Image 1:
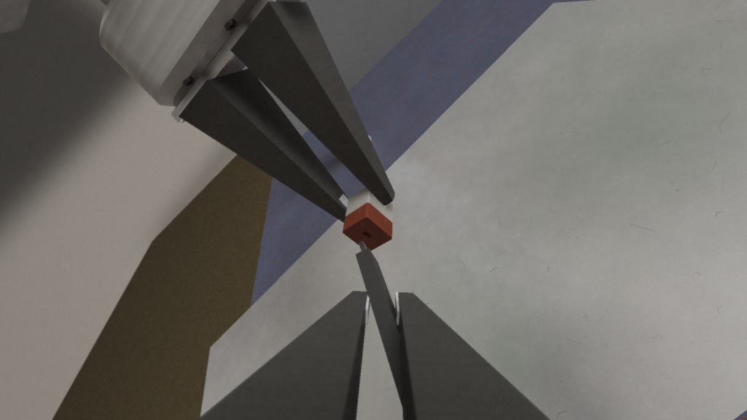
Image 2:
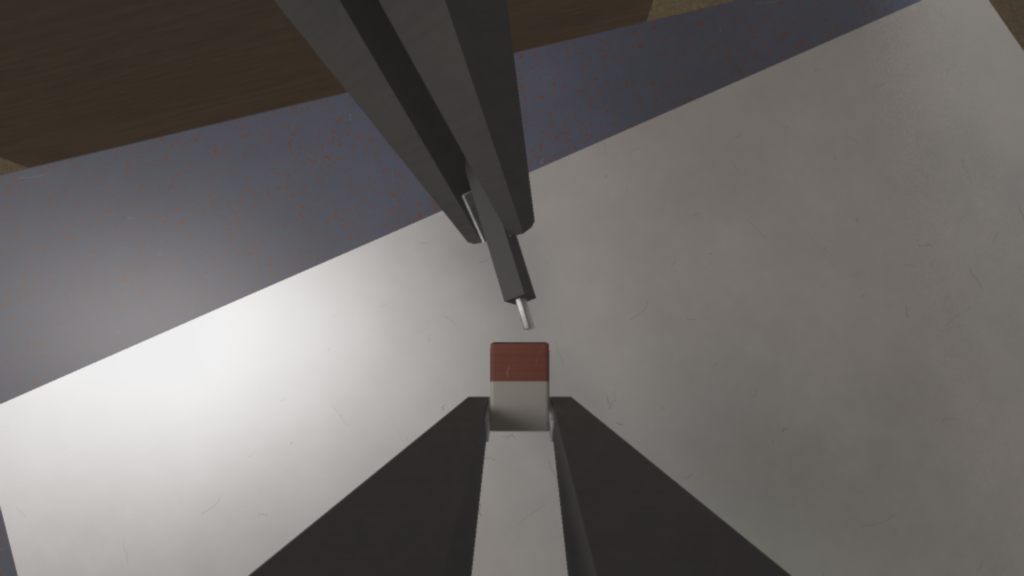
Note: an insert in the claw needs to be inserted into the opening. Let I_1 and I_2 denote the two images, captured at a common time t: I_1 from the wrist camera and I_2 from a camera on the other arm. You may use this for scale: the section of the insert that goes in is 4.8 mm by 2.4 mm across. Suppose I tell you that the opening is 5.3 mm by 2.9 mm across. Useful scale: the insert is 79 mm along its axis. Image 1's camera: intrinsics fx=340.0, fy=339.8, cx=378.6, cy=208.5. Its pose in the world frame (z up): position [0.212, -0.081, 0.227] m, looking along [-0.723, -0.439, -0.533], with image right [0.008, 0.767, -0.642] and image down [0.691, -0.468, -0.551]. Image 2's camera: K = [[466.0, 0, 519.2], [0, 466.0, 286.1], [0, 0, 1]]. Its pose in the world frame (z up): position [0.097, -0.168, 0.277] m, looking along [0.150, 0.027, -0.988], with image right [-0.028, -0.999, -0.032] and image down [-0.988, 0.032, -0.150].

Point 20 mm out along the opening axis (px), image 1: [363, 268]
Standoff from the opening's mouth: 0.4 cm
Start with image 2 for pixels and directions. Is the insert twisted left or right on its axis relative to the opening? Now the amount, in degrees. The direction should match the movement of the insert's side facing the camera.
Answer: Hard to tell from this view: somewhere between 38° left and 10° left. I'd look again from closer, or from another side.
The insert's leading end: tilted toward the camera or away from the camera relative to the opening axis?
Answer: Toward
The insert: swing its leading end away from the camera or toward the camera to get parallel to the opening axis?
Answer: Away
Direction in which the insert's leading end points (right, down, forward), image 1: [-0.27, -0.59, 0.76]
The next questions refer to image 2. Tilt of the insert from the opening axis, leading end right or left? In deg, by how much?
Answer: Right, 17°
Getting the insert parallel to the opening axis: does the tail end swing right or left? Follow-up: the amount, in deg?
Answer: Right, 17°
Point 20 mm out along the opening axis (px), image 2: [519, 277]
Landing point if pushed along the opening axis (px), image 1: [363, 238]
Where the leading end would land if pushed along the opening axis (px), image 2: [529, 343]
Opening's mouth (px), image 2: [519, 343]
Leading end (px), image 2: [529, 328]
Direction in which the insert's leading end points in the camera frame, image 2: [0.29, 0.93, -0.24]
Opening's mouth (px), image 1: [367, 235]
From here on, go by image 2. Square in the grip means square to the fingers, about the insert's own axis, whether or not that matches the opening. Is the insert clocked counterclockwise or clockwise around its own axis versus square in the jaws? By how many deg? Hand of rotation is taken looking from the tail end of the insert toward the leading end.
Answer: Unclear from this view: probably between 9° counterclockwise and 37° counterclockwise. A closer look or another angle would help.
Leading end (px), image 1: [362, 244]
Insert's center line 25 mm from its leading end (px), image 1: [375, 283]
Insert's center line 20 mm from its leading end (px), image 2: [511, 268]
